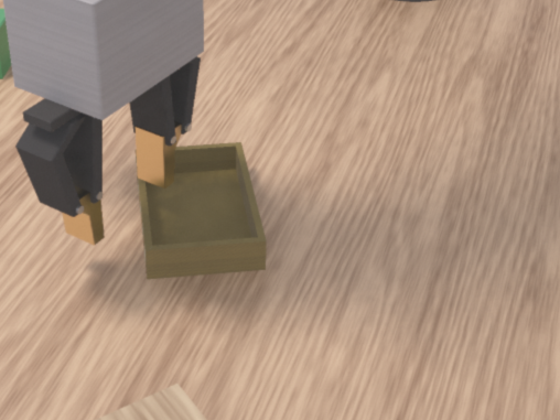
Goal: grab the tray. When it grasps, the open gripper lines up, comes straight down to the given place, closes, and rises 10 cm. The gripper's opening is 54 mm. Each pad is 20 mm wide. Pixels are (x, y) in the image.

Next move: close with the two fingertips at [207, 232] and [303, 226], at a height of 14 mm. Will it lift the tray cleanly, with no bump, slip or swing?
Yes
